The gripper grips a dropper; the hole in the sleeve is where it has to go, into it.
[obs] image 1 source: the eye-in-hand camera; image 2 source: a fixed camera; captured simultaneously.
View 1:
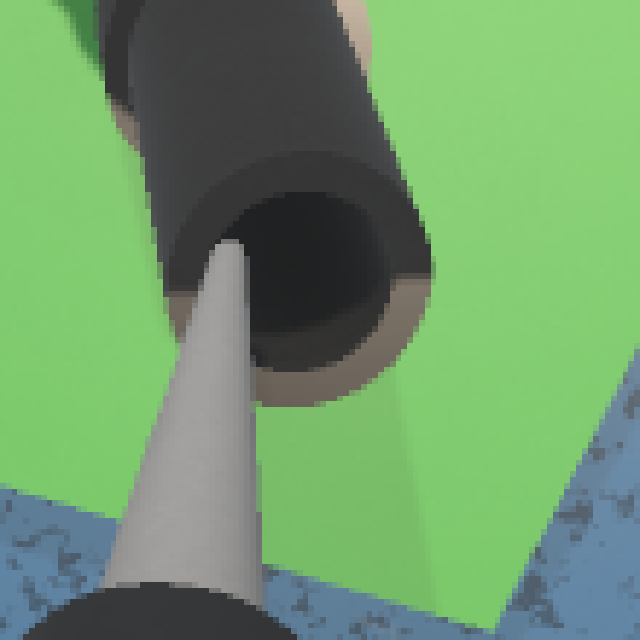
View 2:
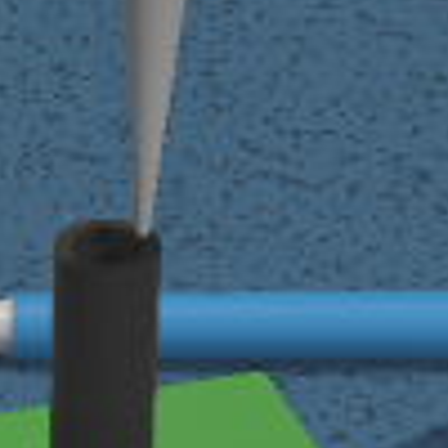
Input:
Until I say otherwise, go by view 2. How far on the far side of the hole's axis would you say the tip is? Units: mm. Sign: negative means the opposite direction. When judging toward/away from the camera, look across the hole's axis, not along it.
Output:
1
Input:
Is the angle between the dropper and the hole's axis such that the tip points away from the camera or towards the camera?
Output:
towards
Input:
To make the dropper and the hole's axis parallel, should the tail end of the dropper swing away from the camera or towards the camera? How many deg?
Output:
13° towards
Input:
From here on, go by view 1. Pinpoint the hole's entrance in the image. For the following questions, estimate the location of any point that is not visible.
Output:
(298,284)
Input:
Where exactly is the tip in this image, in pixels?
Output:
(228,256)
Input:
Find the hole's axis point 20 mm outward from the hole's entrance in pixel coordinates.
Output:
(334,414)
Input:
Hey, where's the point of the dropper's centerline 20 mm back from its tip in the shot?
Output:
(204,434)
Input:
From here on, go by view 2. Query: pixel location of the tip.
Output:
(141,233)
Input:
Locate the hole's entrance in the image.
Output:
(107,245)
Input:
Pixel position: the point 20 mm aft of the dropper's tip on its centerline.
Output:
(148,114)
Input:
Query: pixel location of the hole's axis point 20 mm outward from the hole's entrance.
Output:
(111,136)
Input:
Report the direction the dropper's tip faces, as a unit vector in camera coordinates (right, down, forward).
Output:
[-0.01, 0.91, 0.42]
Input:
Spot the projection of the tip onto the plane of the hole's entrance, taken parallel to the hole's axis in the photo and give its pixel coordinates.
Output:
(141,243)
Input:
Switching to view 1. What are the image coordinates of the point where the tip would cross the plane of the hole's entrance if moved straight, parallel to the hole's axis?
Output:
(226,245)
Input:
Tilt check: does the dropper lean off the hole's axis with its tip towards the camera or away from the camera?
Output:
towards
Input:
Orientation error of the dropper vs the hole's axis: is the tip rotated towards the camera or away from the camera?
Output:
towards
